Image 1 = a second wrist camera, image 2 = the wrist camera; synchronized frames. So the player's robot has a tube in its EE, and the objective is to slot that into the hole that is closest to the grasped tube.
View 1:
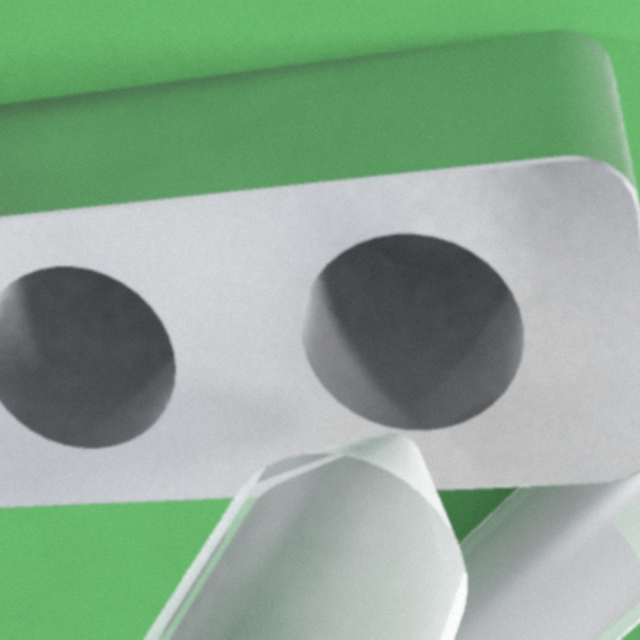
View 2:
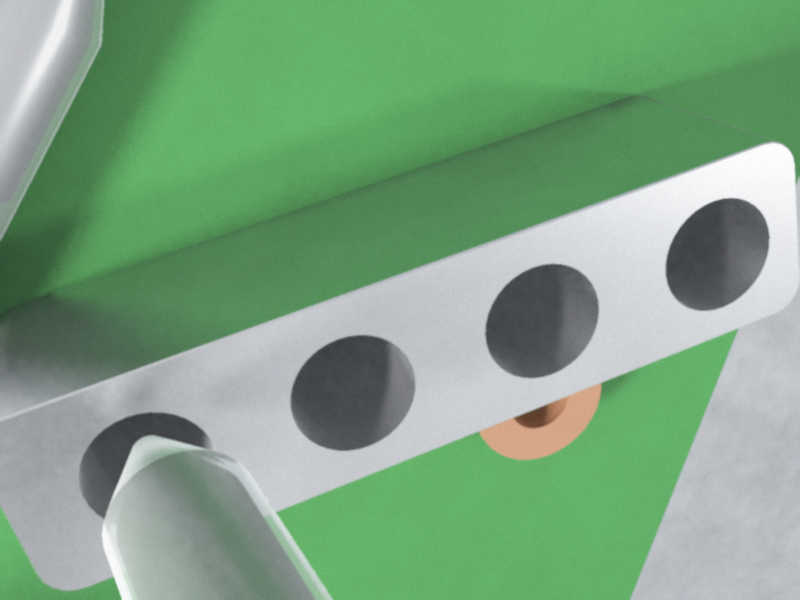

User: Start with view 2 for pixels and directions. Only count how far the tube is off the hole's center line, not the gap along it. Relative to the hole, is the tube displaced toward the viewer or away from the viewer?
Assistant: Toward the viewer
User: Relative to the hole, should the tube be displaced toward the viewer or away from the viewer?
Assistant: Away from the viewer
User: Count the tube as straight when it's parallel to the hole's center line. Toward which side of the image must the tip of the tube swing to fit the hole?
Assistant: Right
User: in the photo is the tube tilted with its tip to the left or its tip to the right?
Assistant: left
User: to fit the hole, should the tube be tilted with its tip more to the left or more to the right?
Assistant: right
